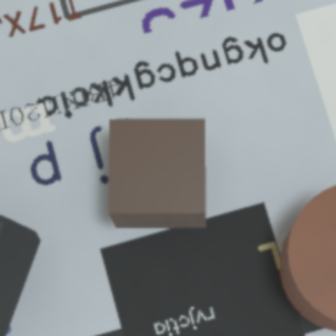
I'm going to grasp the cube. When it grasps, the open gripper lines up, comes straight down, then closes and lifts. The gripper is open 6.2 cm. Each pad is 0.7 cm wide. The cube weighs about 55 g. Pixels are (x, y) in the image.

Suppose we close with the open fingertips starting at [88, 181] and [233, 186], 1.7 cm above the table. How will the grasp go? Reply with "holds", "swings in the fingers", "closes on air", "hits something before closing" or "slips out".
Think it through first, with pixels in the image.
Way in: clear.
The fingers overlap it by 2.2 cm from their tips.
Width at the pads: 3.9 cm
Once gripped, the pads press on it head-on.
Weight: about 55 g
Center of mass: [159, 175], 0.3 cm horizontally from the middle of where it's gripped
The pads can hold that.
Answer: holds
